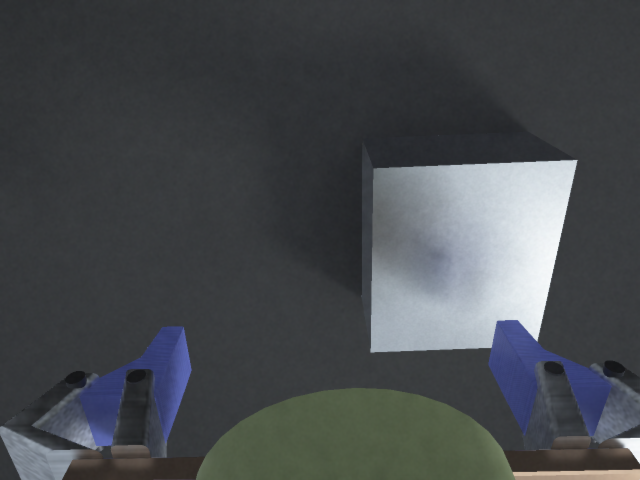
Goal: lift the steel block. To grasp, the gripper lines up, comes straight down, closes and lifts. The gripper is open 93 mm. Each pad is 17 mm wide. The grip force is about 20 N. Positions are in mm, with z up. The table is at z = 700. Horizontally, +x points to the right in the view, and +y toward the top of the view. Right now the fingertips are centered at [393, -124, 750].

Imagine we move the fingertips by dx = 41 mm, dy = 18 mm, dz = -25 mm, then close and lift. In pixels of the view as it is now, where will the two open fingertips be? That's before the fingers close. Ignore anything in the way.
[322, 258] and [597, 253]

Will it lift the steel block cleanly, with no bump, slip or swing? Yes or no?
Yes
